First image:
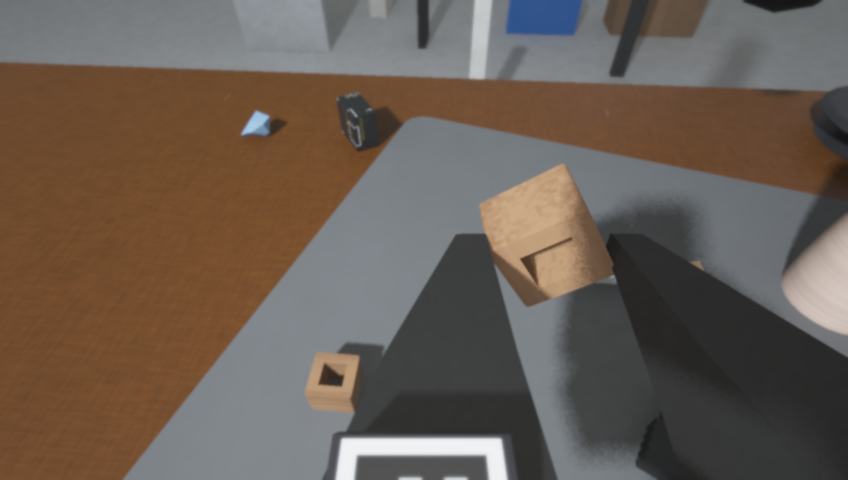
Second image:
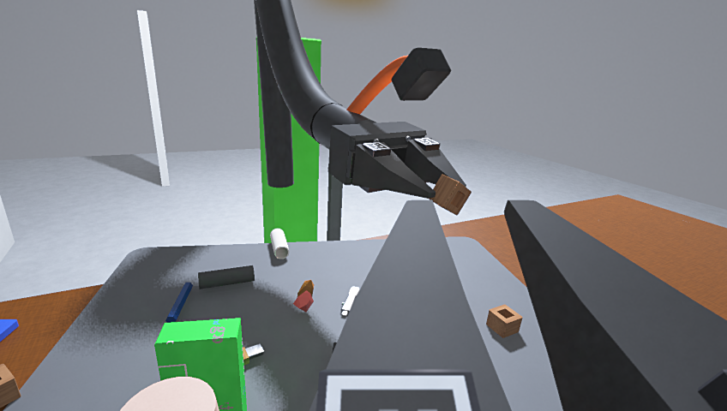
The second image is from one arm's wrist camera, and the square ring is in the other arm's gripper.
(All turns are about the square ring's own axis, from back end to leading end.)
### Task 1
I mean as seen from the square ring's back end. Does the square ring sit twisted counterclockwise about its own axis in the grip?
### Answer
yes

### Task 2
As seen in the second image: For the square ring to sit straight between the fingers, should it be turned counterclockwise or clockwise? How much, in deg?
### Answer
counterclockwise, 32 deg
